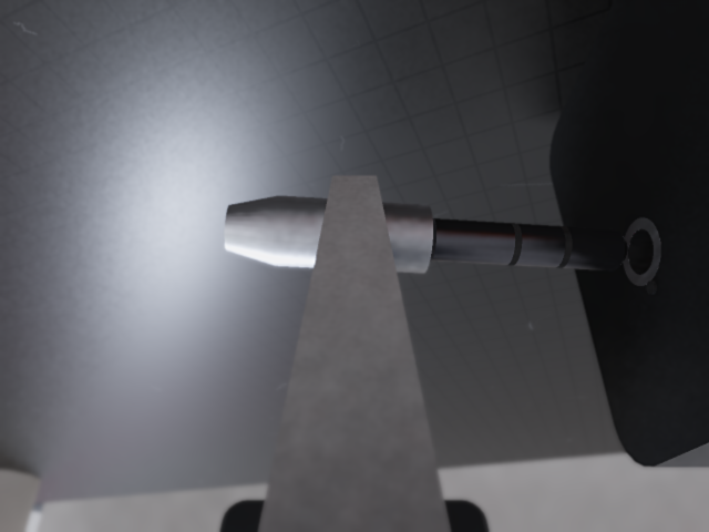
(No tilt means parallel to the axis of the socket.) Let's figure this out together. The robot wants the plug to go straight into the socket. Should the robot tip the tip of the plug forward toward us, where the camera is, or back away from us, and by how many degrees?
Forward toward us, 3 degrees.

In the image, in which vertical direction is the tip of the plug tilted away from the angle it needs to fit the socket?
Down

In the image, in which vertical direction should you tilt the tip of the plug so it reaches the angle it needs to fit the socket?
Up

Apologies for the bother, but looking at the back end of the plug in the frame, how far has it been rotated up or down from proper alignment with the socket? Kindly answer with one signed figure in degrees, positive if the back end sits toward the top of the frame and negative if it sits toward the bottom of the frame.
+2°
